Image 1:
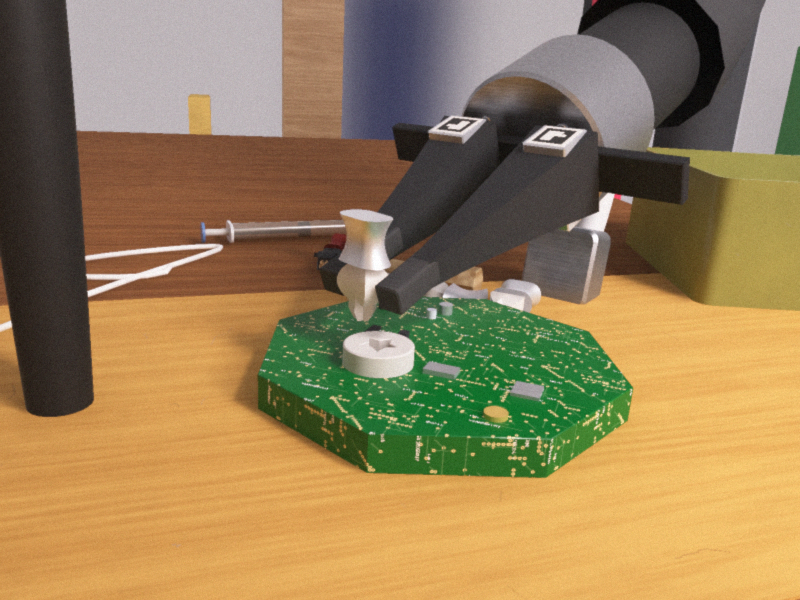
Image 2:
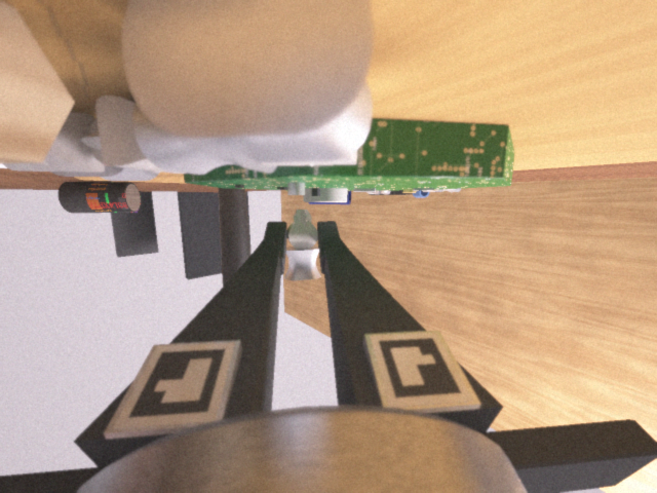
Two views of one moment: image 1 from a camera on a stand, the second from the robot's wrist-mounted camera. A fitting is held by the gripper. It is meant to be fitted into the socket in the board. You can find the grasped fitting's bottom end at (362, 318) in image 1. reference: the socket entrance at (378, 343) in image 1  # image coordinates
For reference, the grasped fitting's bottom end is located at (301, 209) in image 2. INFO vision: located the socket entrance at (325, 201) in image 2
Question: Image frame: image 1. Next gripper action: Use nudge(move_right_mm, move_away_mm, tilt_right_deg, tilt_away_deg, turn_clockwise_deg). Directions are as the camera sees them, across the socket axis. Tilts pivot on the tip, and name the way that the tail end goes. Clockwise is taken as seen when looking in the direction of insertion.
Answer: nudge(5.6, -12.0, 0, 0, -28)
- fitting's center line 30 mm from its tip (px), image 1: (365, 228)
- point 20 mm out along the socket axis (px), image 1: (381, 282)
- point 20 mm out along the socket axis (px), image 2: (325, 240)
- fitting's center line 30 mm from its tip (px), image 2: (302, 268)
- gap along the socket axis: 0.36 cm
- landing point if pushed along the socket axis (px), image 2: (301, 202)
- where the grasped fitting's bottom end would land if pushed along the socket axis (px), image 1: (362, 329)
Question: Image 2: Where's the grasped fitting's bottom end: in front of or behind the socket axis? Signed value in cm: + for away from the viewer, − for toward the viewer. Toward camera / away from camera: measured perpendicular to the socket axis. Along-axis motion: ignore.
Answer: -0.59
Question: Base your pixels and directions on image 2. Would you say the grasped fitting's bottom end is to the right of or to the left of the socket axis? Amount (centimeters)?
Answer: left, 1.19 cm
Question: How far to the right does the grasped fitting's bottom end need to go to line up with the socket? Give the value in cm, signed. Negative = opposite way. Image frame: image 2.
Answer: 1.19
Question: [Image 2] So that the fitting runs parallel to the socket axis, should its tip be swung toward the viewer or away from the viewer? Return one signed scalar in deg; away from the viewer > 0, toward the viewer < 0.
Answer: 0.0
